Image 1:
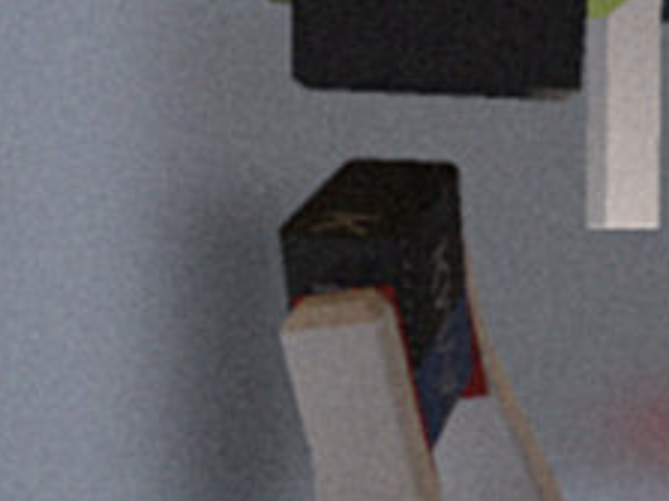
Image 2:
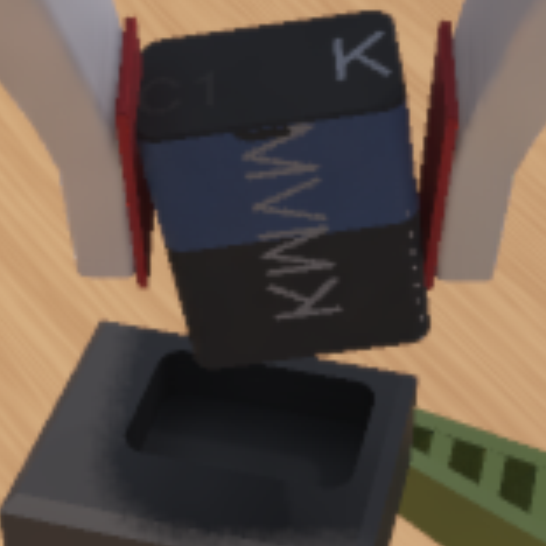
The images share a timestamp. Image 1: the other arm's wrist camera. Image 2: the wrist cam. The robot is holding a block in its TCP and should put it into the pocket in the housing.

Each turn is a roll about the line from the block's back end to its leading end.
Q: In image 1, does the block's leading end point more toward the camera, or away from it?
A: Toward
